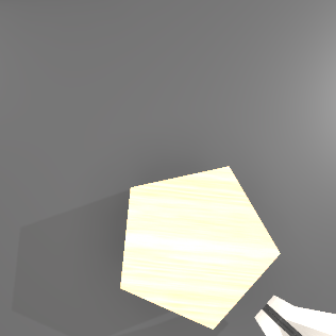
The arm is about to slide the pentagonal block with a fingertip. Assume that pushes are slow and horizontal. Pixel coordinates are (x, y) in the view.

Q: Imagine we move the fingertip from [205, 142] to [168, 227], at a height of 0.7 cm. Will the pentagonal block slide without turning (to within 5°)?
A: No.
